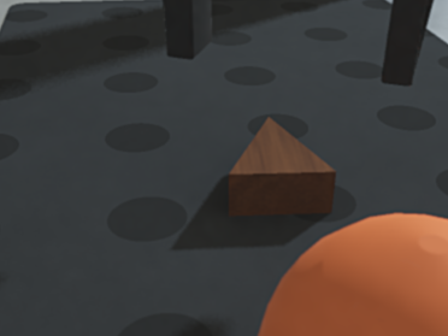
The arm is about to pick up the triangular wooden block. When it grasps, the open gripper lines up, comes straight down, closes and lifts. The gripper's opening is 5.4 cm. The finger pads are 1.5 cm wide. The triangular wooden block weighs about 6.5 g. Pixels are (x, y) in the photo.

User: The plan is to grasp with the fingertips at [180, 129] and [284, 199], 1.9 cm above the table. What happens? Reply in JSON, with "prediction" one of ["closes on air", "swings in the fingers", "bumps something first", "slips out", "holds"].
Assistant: {"prediction": "closes on air"}
